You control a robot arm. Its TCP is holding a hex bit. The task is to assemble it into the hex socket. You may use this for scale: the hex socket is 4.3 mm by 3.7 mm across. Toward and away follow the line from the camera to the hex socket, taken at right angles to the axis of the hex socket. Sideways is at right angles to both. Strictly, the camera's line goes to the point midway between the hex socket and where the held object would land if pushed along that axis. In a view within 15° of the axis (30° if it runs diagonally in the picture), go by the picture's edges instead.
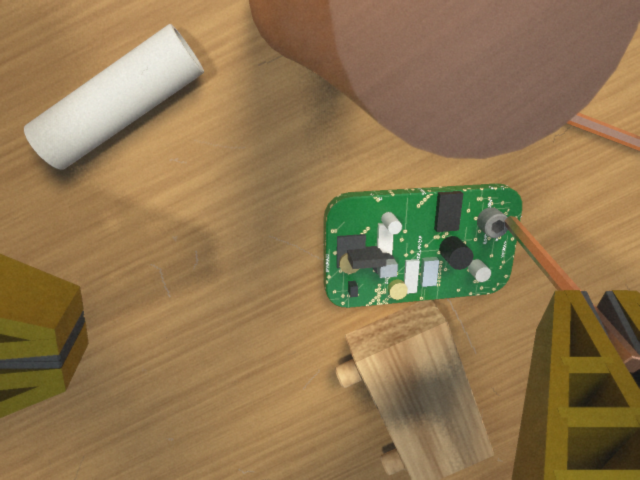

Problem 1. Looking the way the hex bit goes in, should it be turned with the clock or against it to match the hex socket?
With it
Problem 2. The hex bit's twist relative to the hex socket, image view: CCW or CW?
CCW
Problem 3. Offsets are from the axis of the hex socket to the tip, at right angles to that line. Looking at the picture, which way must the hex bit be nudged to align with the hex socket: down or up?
Down
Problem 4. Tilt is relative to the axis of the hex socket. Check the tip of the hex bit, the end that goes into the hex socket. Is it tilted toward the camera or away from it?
Away from it
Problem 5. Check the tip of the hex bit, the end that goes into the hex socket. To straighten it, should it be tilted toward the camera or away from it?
Toward the camera
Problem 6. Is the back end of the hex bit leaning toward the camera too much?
Yes
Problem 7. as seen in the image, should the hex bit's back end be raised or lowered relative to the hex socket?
it should be raised.
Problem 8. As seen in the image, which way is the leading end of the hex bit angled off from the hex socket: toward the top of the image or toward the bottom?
top
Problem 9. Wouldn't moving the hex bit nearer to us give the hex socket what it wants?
Yes
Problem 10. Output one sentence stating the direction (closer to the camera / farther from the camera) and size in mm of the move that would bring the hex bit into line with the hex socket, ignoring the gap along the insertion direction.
Move it 2 mm closer to the camera.
